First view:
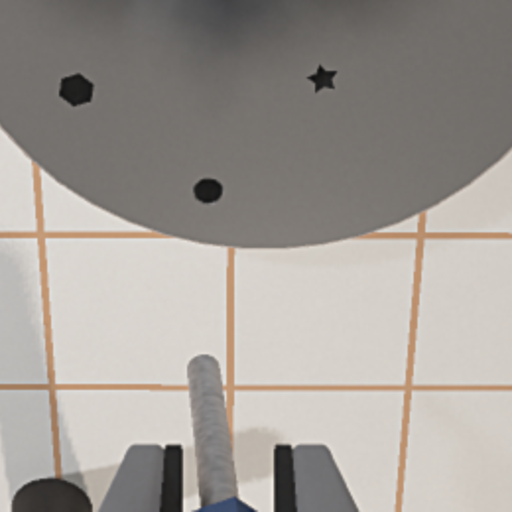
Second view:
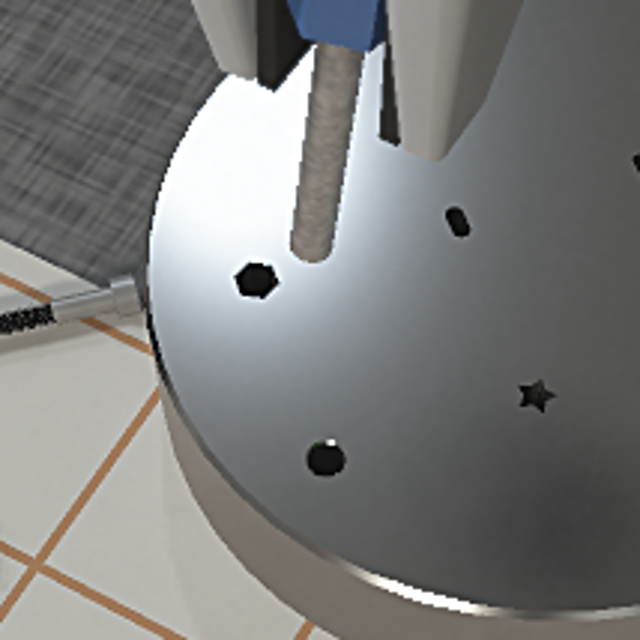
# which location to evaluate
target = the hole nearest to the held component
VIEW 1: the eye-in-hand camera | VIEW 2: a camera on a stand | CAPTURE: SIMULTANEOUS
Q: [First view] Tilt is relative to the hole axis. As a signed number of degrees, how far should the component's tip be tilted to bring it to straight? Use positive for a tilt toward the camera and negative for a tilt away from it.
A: +5°
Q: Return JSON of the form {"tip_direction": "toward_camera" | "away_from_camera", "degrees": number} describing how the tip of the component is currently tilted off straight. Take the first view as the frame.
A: {"tip_direction": "away_from_camera", "degrees": 5}
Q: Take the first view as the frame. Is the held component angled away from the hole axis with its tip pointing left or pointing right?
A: left
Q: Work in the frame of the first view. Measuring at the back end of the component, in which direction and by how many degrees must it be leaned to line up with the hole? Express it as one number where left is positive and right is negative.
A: +5°
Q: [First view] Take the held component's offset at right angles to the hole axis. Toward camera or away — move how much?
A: 1.5 mm toward the camera.
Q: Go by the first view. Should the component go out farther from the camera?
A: No
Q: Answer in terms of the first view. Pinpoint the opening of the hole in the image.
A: (208, 191)
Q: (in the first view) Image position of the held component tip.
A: (203, 368)
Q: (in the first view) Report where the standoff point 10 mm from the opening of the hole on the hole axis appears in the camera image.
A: (207, 221)
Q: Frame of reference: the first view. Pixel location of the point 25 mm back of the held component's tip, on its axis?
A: (218, 488)
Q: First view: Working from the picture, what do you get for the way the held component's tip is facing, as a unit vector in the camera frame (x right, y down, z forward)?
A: [-0.09, -0.30, 0.95]
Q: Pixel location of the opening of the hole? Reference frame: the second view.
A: (325, 458)
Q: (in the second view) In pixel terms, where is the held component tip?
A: (311, 245)
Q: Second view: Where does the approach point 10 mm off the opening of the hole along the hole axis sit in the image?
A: (324, 418)
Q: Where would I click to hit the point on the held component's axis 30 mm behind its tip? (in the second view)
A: (342, 33)
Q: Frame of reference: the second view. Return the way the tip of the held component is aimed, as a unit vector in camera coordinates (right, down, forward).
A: [-0.10, 0.40, 0.91]
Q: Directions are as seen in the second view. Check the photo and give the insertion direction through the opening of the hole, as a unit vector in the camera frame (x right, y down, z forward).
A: [0.02, 0.38, 0.93]
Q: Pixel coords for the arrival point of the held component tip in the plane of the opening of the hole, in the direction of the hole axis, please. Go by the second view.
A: (320, 467)
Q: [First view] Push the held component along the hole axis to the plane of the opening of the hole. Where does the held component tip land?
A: (208, 198)
